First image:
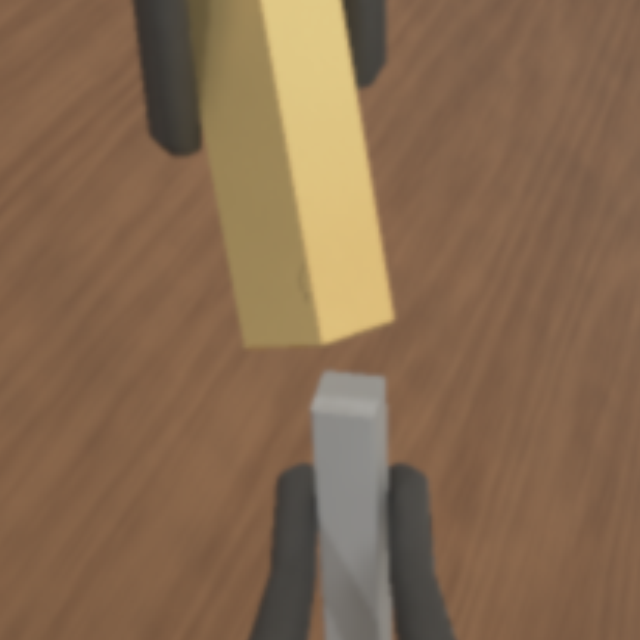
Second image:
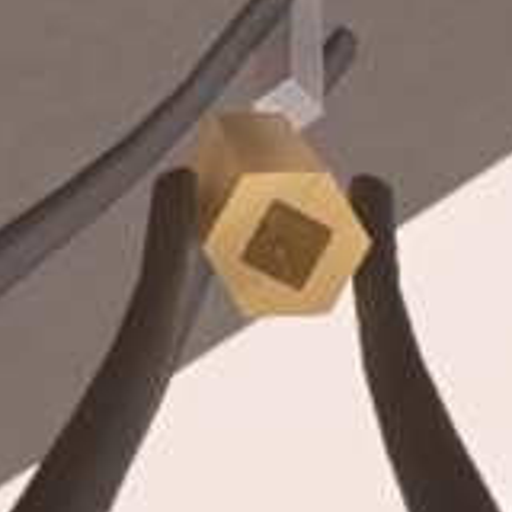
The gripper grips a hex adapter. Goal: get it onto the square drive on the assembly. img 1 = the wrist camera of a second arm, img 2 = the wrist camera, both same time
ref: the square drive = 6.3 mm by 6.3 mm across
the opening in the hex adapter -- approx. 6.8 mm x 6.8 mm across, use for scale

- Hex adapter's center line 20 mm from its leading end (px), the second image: [266, 205]
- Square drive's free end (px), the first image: [348, 394]
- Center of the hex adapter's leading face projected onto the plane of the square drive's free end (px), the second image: [251, 119]
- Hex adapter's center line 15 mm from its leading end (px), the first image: [288, 167]
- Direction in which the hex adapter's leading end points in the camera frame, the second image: [-0.10, -0.10, 0.99]
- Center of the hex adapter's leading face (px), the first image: [317, 326]
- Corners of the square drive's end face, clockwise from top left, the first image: [323, 370], [386, 377], [373, 418], [309, 411]

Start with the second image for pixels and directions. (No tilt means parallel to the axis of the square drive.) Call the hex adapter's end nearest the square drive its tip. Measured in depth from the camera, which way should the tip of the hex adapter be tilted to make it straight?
Toward the camera

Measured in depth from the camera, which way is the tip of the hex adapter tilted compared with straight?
Away from the camera

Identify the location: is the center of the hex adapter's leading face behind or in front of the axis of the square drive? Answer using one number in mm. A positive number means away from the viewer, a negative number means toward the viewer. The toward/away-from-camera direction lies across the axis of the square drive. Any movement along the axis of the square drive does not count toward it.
2
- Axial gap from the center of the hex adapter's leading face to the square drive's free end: 11 mm

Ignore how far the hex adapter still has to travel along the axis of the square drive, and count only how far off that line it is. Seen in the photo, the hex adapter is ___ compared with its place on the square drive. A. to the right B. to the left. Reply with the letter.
B
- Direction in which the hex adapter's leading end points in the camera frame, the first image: [0.17, 0.96, 0.24]
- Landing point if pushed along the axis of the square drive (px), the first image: [322, 420]
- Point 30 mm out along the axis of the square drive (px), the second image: [283, 255]
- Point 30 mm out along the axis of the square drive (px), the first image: [336, 128]

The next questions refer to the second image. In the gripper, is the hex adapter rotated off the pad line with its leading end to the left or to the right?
Left
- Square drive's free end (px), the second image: [287, 108]
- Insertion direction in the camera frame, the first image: [0.03, 0.80, 0.60]

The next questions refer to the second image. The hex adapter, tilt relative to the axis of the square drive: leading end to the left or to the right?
Left

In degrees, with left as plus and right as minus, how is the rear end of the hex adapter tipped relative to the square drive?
-6°
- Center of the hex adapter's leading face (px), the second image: [248, 170]

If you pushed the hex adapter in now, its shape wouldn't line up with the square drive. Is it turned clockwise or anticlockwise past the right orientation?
It's turned anticlockwise past it.

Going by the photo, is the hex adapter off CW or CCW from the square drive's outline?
It's off 19° CCW.
